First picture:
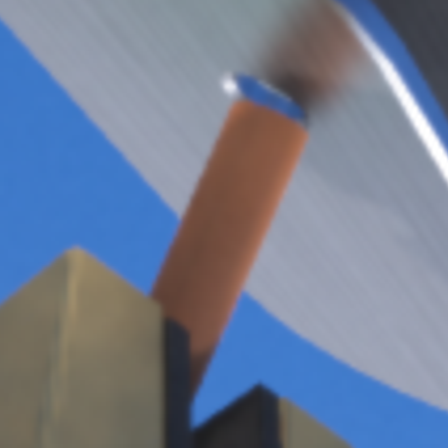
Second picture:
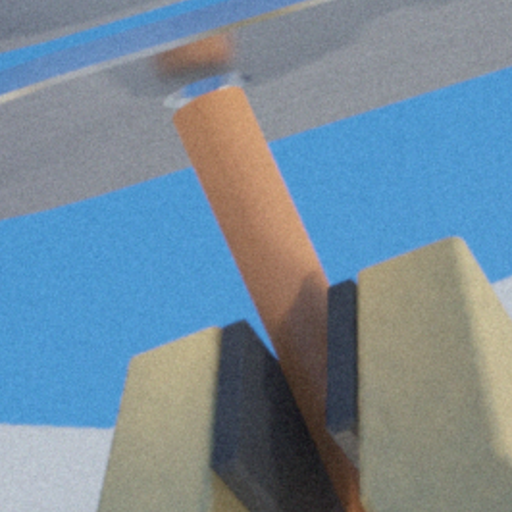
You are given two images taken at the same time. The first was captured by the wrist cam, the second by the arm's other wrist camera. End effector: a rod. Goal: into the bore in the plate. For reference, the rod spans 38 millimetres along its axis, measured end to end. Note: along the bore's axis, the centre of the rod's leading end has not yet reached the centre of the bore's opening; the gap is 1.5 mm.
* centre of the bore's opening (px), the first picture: (265, 102)
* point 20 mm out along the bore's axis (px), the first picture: (135, 331)

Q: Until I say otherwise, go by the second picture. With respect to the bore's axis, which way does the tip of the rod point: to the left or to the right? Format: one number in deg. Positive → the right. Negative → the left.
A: -5.1
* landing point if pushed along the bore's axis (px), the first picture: (279, 104)

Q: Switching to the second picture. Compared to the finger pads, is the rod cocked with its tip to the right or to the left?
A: left
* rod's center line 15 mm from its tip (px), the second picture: (282, 274)
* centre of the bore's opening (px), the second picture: (207, 90)

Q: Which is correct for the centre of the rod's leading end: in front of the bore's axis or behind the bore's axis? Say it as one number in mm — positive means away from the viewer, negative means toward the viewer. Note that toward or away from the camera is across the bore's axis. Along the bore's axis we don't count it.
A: -1.6

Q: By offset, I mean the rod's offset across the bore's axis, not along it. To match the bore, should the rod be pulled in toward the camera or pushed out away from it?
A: Pushed out
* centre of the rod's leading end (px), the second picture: (207, 105)
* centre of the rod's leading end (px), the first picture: (269, 121)
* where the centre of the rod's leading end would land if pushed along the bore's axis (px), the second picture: (201, 87)
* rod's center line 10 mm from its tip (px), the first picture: (216, 243)

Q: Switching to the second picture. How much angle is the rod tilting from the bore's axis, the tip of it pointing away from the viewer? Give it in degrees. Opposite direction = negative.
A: 3.5

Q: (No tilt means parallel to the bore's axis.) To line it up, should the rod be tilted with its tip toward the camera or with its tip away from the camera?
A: Tilt it 3.5° with its tip toward the camera.
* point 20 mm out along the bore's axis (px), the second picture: (286, 322)
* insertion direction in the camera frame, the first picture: [0.48, -0.86, 0.14]
